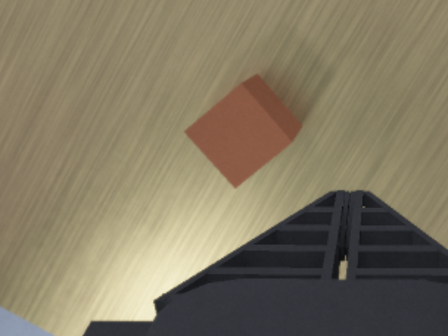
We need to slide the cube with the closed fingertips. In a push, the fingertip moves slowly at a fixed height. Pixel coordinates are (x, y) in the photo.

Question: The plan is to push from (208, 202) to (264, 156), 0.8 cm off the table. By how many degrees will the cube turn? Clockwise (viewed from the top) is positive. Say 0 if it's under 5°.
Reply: -25
